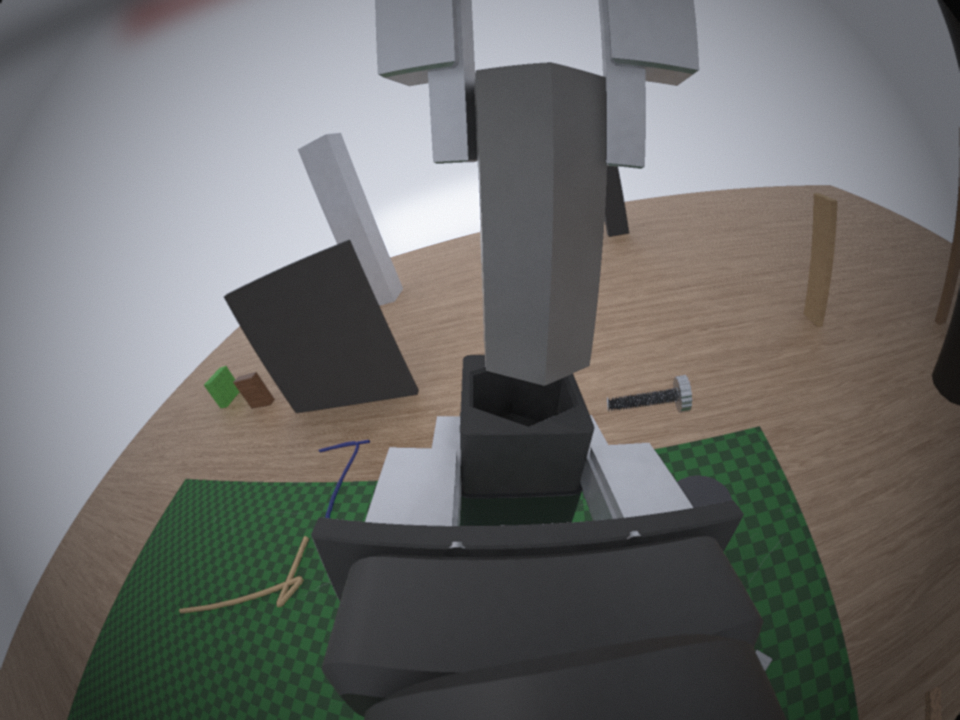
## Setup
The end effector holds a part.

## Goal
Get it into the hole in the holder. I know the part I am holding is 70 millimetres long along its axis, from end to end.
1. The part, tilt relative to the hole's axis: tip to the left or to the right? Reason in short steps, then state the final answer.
Tip at (534, 353)
50 mm back along its center line: (538, 162)
If it were straight, that would be at (547, 163)
The difference has a component of 8.6 px to the left
At about 4.38 px/mm, that's 8.6 / 4.38 = 2.0 mm
Its tail end leans asin(2.0 / 50) = 2° that way, so its tip points to the right
So: Right
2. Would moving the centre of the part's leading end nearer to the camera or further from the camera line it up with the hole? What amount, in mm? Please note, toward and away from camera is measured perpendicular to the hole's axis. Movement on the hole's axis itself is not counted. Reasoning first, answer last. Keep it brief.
Tip at (534, 353), hole at (521, 387)
Gap along the axis ≈ 11.5 mm
Pushed straight in, it lands at (531, 387)
Its miss has a component of 1.0 px further from the camera
Scale that way ≈ 1.94 px/mm
Offset = 1.0 / 1.94 = 0.5 mm
So: Nearer, 0.5 mm
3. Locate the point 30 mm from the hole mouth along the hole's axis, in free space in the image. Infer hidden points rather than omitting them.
(529, 289)
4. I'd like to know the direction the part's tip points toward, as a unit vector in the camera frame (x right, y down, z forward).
[0.04, 0.85, 0.52]
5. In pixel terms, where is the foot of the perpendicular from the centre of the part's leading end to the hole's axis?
(524, 353)
